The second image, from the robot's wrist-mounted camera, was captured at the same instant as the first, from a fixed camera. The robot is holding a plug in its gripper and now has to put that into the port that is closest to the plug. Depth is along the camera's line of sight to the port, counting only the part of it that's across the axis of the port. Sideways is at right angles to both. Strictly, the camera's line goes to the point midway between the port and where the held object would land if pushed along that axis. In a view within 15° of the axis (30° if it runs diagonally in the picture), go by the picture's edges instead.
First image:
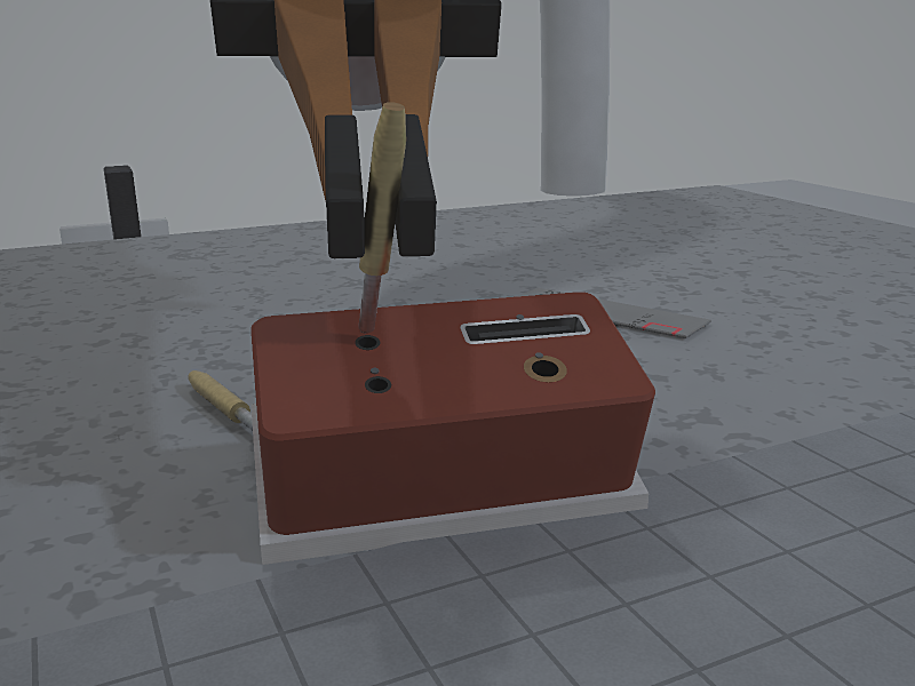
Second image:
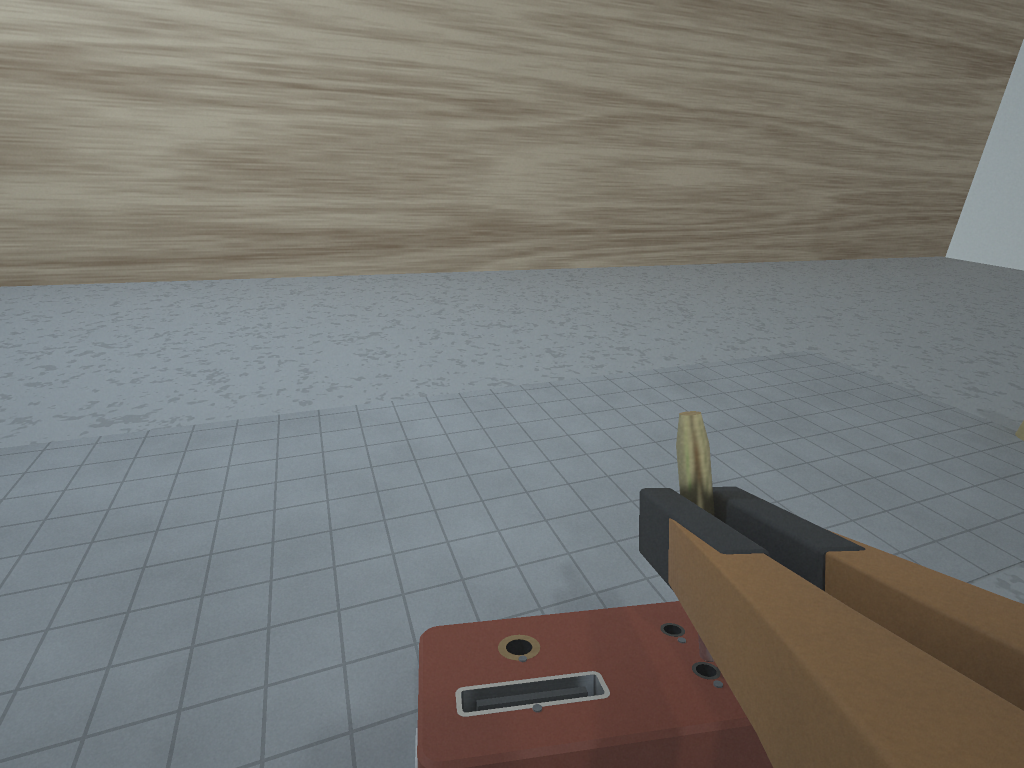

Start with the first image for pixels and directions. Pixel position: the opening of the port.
(367, 342)
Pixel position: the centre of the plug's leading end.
(366, 329)
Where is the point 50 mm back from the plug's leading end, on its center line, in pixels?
(389, 141)
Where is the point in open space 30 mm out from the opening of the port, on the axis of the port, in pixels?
(367, 237)
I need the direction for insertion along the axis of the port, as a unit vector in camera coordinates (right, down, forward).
[-0.06, 0.80, 0.59]
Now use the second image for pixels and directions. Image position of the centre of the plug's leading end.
(709, 658)
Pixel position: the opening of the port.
(706, 670)
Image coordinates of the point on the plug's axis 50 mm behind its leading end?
(692, 448)
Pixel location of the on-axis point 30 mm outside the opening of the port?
(709, 547)
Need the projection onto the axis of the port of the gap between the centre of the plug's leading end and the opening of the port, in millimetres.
4 mm
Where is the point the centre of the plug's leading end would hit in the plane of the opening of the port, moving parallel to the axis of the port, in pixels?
(708, 672)
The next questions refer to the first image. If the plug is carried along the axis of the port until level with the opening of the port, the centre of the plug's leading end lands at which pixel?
(366, 341)
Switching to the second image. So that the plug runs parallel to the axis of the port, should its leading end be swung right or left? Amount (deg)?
left, 5 degrees
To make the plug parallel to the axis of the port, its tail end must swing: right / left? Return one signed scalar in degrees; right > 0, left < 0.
+5
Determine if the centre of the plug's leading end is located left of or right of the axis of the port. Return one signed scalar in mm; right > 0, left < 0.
+1
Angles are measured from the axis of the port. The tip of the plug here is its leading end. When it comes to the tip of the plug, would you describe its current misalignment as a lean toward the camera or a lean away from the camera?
Away
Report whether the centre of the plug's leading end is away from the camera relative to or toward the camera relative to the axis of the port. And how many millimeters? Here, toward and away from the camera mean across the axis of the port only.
0 mm
